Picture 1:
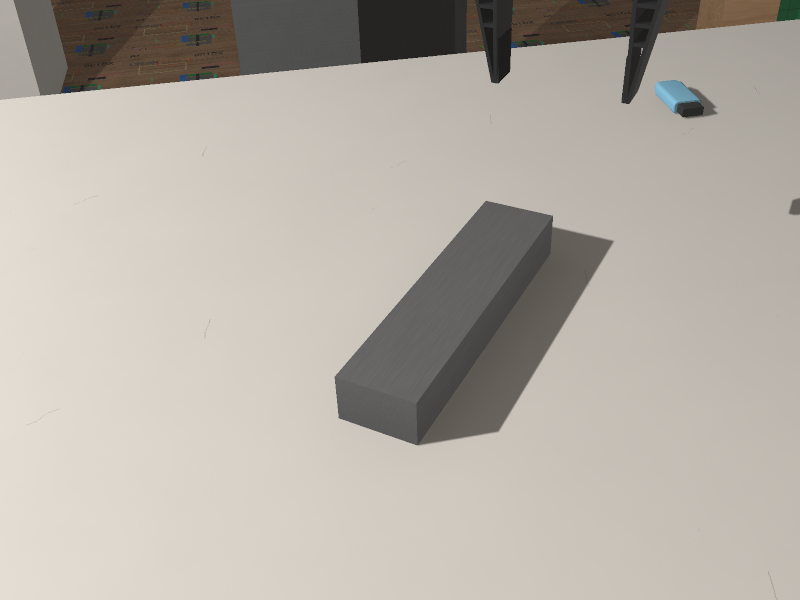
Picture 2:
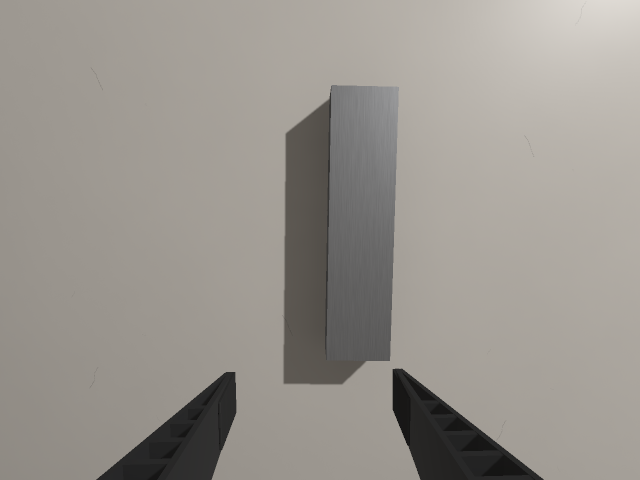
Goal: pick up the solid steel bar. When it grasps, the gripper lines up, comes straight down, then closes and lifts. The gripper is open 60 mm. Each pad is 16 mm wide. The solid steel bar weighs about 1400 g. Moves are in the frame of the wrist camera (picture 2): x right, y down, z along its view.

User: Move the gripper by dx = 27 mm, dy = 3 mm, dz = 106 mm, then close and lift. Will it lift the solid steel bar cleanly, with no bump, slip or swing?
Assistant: No

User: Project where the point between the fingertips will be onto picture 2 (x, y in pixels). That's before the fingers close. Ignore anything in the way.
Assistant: (357, 329)

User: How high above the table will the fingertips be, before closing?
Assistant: 8 mm

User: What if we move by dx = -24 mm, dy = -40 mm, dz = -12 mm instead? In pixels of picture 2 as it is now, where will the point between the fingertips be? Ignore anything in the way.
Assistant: (245, 292)

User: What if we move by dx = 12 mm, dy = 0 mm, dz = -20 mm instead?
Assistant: (348, 416)

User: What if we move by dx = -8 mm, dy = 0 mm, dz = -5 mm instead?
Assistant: (293, 396)

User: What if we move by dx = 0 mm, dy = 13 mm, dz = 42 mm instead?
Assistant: (315, 381)

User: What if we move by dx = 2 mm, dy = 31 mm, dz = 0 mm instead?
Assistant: (319, 472)

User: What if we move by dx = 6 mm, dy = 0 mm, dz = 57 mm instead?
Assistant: (327, 347)

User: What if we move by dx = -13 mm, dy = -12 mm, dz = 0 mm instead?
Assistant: (281, 359)

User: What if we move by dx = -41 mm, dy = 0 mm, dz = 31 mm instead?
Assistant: (229, 362)
